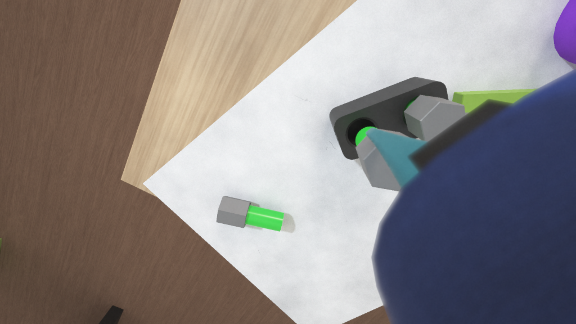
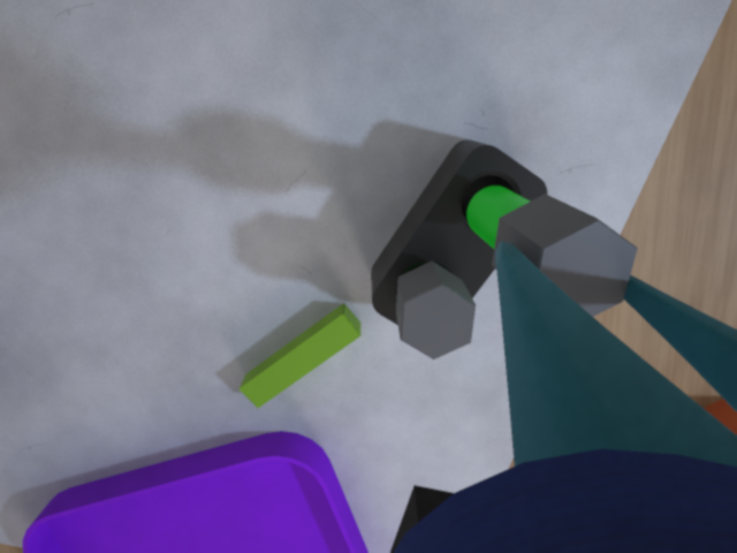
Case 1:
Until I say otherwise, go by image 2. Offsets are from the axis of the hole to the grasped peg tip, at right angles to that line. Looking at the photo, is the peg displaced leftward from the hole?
Yes
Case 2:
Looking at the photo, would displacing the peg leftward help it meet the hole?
No
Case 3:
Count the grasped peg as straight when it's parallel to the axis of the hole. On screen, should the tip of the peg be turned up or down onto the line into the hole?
down
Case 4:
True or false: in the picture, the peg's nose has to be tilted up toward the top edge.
False
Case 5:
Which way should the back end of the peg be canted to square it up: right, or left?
It should be canted left.
